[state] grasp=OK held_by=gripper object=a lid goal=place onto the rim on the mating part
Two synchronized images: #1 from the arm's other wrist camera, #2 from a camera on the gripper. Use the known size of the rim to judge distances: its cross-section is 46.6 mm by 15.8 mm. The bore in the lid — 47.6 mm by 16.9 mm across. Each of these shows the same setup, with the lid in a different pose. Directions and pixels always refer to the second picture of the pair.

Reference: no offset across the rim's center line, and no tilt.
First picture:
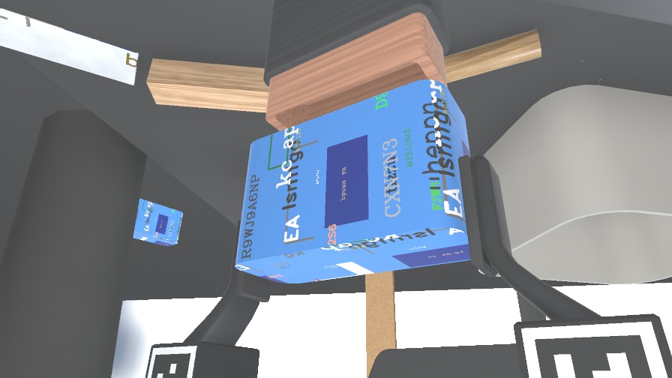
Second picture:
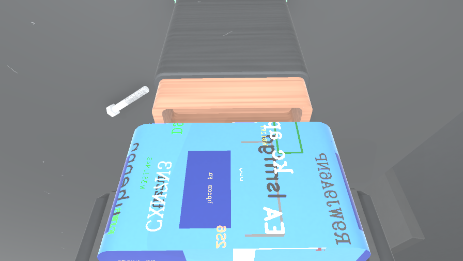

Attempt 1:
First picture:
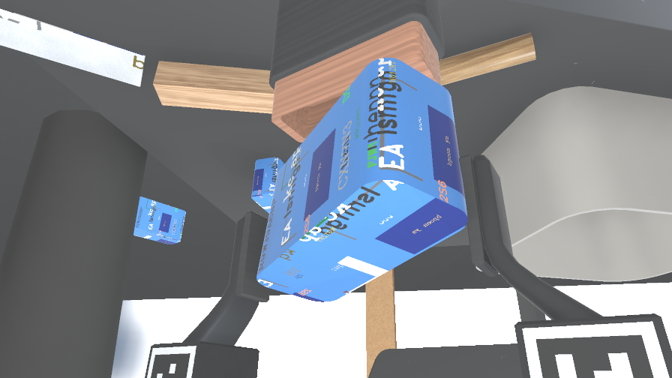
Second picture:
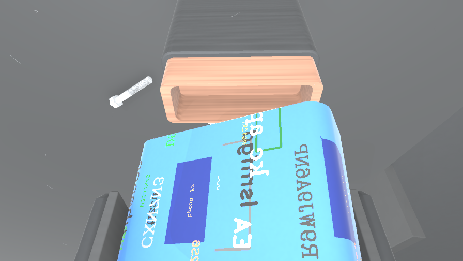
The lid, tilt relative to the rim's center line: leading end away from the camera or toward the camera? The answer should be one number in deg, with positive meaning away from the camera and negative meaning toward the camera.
-11
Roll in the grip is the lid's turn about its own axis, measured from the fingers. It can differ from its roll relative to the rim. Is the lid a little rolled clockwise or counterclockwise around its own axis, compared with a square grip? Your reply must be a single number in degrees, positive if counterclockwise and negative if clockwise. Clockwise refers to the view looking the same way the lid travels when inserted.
27
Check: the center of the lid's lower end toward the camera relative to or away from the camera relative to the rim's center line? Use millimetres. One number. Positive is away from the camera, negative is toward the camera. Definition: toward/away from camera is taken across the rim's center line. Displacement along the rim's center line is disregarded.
2
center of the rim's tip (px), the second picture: (241, 104)
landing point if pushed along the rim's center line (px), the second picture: (235, 109)
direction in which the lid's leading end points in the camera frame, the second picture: [0.05, -0.85, 0.52]
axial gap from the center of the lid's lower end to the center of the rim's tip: 13 mm

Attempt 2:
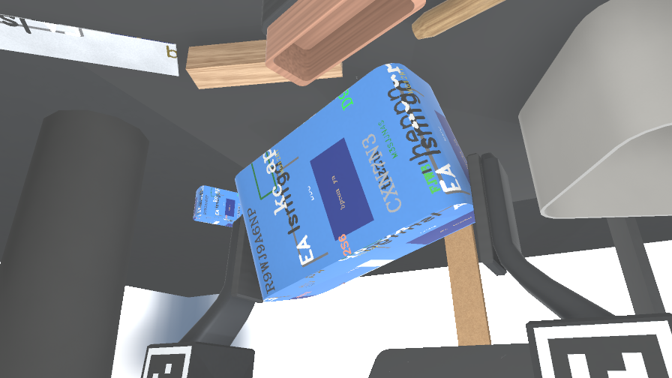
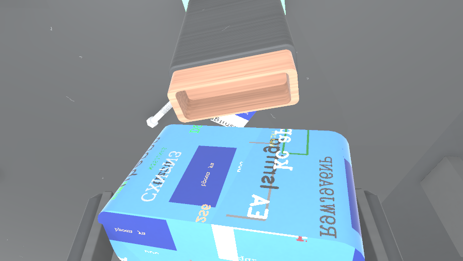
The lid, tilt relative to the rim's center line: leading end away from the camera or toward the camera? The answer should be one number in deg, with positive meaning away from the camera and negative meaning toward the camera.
9
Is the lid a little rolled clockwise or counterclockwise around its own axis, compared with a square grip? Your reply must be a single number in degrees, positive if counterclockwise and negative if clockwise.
6
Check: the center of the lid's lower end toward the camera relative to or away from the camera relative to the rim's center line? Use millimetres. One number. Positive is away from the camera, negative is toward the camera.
-1
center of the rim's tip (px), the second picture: (233, 97)
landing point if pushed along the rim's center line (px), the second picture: (246, 95)
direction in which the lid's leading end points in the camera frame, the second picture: [0.24, -0.56, 0.79]
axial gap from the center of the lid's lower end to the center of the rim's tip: 29 mm

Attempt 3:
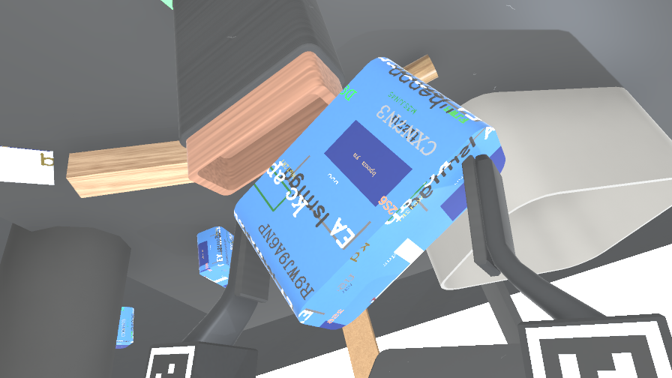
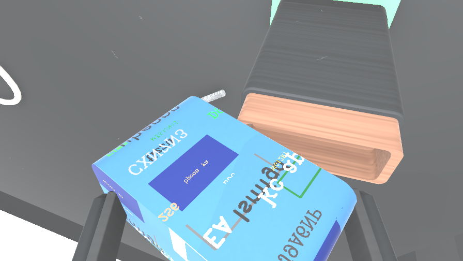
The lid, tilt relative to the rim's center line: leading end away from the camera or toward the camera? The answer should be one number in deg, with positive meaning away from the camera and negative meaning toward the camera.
2
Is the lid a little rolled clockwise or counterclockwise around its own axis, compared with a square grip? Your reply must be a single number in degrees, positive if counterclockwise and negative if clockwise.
-5
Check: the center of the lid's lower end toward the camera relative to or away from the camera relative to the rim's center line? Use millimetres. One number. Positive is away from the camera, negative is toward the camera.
-3
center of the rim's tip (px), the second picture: (310, 152)
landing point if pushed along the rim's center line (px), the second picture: (264, 135)
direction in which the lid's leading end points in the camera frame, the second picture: [0.61, -0.55, 0.57]
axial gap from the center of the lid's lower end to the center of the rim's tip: 10 mm

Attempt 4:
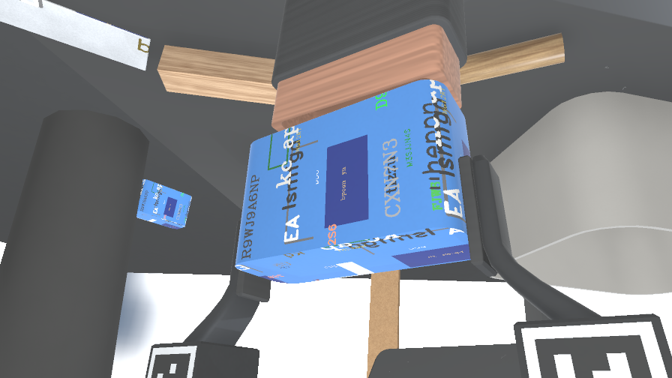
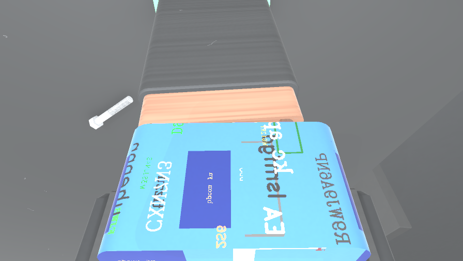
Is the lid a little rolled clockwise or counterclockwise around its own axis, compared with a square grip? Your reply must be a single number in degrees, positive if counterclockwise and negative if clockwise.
0
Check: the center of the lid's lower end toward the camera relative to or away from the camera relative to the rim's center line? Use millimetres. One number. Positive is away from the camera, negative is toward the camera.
-1
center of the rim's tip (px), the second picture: (222, 139)
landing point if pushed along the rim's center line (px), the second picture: (231, 137)
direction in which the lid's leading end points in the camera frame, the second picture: [-0.01, -0.74, 0.67]
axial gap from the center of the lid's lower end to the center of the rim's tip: 4 mm

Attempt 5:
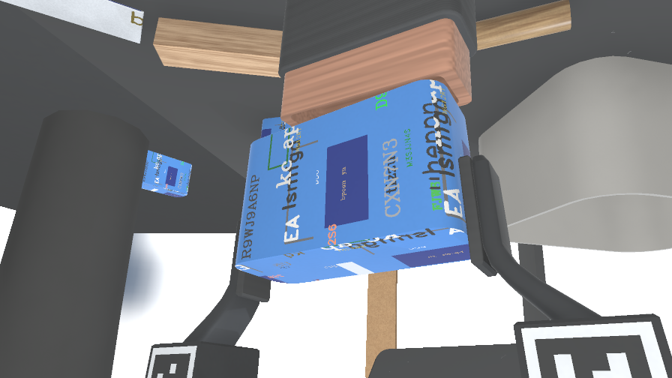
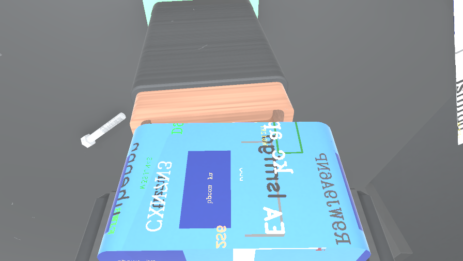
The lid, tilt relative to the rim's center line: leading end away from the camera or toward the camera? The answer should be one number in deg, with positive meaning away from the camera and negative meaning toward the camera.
-6
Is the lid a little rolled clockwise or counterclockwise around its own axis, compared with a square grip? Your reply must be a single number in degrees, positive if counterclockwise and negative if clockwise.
0
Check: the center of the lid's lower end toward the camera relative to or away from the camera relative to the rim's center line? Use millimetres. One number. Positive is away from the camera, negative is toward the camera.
1
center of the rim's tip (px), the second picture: (214, 133)
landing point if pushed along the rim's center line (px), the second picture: (230, 133)
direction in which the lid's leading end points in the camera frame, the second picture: [-0.01, -0.74, 0.67]
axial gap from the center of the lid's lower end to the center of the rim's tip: 6 mm
